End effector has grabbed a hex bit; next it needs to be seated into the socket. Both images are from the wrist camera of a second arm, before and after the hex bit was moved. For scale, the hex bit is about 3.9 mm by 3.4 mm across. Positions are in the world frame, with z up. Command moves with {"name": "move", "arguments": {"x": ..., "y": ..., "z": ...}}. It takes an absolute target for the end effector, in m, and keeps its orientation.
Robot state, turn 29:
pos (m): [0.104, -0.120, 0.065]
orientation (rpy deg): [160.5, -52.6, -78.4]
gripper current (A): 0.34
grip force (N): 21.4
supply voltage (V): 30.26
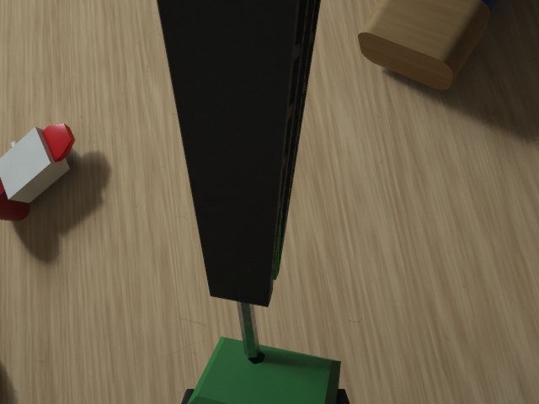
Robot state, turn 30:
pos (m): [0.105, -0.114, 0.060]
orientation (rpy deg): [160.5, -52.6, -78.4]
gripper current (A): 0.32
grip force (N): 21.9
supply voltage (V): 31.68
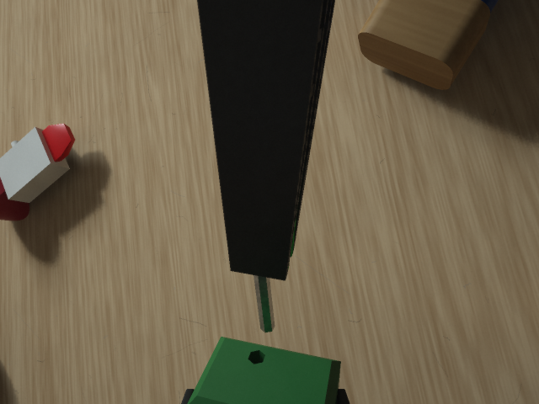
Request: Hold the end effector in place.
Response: {"name": "move", "arguments": {"x": 0.105, "y": -0.114, "z": 0.060}}
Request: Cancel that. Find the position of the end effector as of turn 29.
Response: [0.104, -0.120, 0.065]
